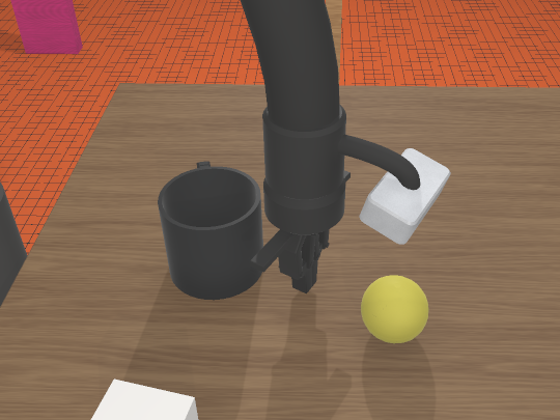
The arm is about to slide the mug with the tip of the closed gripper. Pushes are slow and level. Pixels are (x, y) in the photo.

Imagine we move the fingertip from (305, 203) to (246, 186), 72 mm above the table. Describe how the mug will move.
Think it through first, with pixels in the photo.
In the photo, it goes mostly left.
The center of mass is at (213, 233). Projected to the push's height, it's at (209, 197).
The push's line passes above the center of mass.
Pushing left, above the center of mass, turns it counterclockwise.
Answer: It slides, and turns counterclockwise by about 15° (seen from above).
